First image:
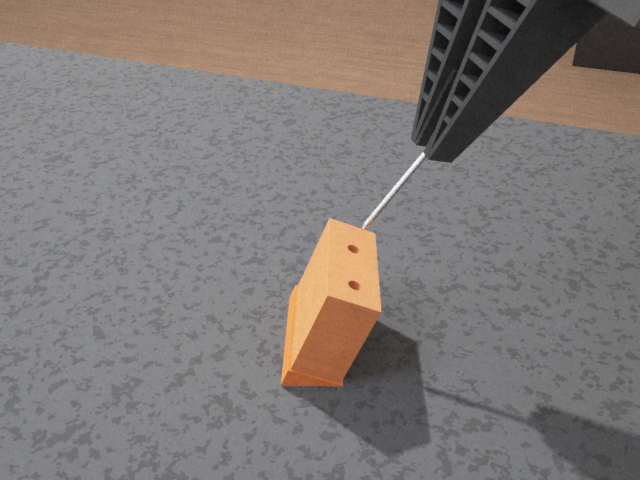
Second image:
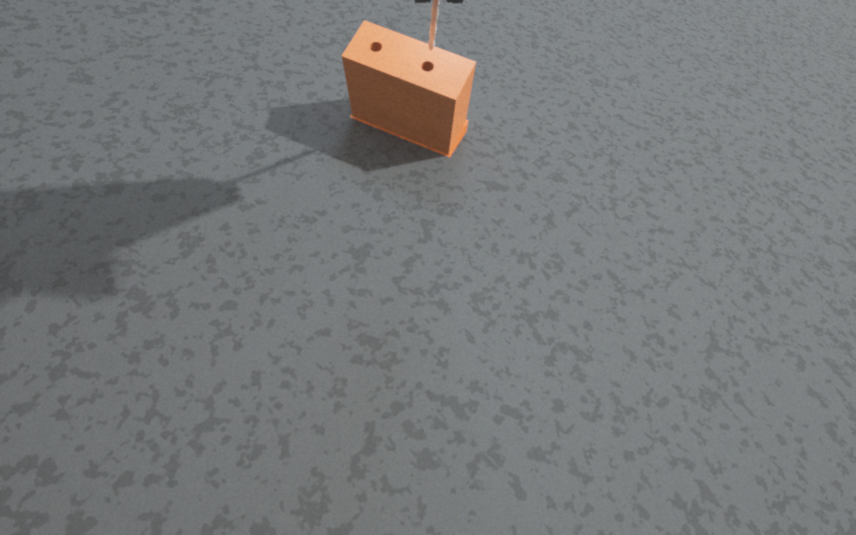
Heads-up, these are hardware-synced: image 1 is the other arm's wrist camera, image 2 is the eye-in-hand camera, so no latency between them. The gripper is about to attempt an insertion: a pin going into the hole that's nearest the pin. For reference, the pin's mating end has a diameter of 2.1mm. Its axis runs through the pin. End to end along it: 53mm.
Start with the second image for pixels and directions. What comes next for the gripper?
Swing the pin's rear end 17° to the far side, pivoting on its tip. Then push it straight in.
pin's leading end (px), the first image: (361, 230)
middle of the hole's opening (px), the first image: (353, 249)
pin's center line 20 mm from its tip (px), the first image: (398, 186)
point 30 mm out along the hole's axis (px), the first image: (388, 179)
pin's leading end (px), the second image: (430, 50)
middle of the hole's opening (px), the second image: (427, 66)
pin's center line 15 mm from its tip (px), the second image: (433, 27)
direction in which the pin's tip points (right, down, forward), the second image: [-0.02, 0.03, 1.00]
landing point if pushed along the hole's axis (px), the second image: (429, 66)
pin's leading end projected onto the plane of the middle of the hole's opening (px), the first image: (353, 247)

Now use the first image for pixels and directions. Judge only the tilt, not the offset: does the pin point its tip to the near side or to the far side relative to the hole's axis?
near side
